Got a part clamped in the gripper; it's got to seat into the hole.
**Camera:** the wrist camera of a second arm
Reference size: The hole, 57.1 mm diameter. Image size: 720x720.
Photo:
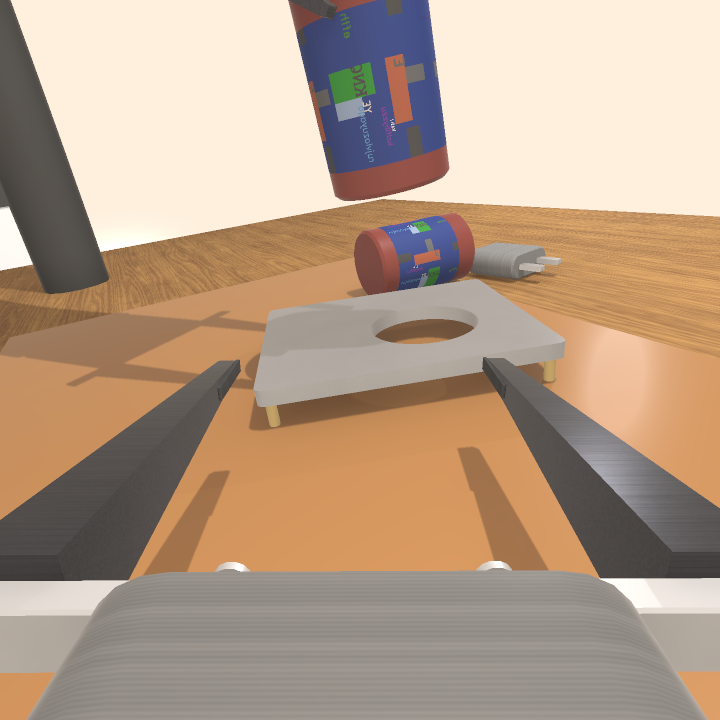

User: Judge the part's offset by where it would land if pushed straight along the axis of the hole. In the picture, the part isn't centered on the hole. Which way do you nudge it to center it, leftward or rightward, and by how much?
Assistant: Rightward, 10.0 mm

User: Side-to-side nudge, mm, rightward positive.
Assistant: 10.0 mm

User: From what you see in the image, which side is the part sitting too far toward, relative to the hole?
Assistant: The left

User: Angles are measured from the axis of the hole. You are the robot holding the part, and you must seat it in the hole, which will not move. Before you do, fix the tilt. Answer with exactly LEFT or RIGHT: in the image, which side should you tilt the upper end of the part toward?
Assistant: RIGHT

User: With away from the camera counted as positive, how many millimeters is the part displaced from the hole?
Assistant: -7.4 mm

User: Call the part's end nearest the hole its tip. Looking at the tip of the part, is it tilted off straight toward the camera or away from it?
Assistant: Away

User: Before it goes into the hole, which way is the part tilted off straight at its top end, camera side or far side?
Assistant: Camera side
